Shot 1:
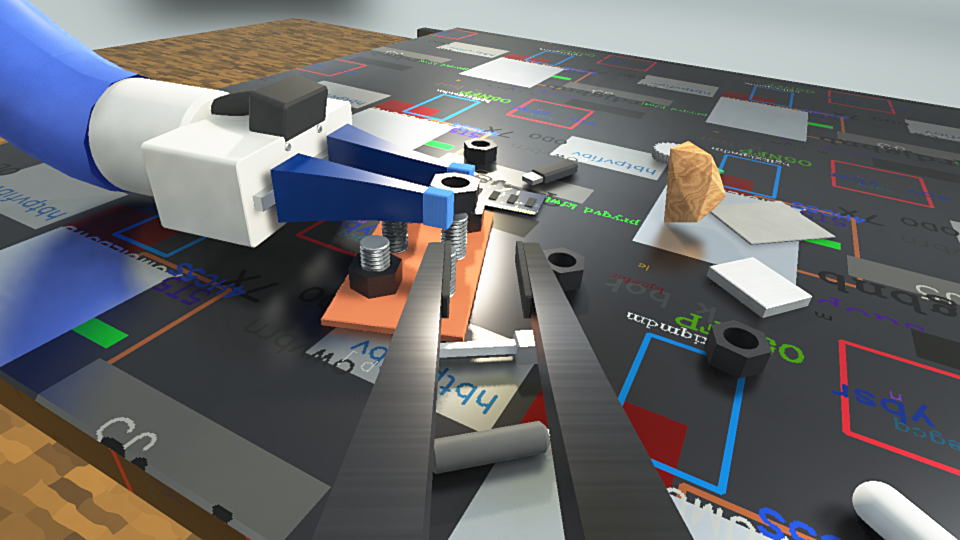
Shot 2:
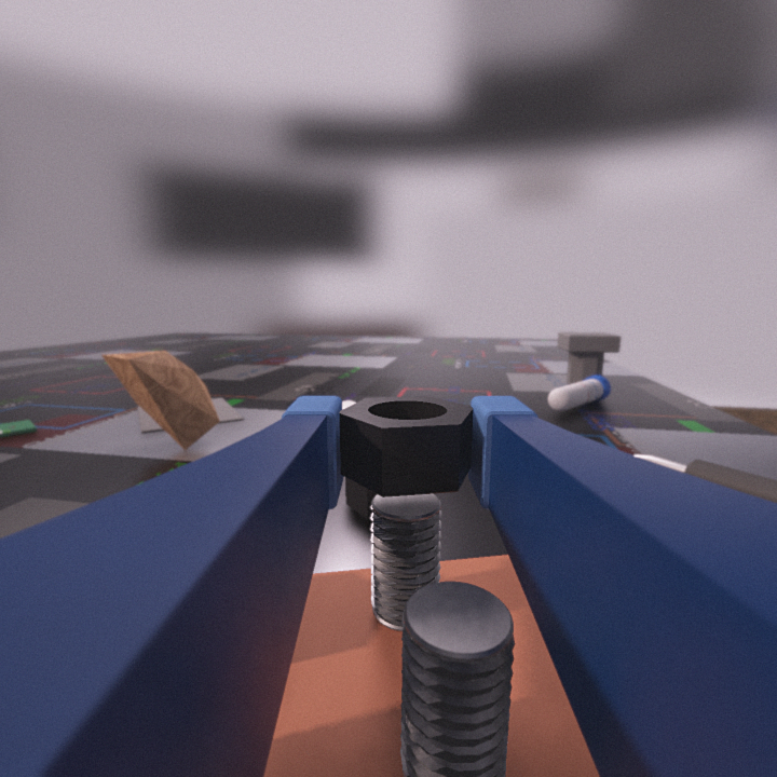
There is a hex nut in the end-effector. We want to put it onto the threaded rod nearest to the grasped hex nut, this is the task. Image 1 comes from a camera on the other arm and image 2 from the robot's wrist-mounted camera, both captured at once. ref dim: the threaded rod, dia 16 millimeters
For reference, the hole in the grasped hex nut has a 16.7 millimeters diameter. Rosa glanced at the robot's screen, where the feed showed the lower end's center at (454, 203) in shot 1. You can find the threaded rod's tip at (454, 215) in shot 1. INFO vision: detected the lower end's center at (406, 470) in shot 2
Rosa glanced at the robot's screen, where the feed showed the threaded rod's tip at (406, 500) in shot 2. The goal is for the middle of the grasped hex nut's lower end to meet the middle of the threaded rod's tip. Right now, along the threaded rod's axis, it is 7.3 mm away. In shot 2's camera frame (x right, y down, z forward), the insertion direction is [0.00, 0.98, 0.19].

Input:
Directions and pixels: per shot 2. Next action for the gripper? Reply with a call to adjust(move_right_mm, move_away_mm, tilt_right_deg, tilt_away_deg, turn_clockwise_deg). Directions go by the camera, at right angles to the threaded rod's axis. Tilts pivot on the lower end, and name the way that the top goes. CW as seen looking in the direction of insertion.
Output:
adjust(-0.1, 0.3, 0, 0, 0)
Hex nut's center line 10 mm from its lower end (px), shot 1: (455, 188)
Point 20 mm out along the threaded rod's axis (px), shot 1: (456, 183)
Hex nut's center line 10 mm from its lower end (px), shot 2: (407, 425)
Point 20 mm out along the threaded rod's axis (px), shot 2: (407, 413)
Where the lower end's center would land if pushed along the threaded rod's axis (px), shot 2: (406, 501)
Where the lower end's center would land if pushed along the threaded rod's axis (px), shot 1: (454, 215)
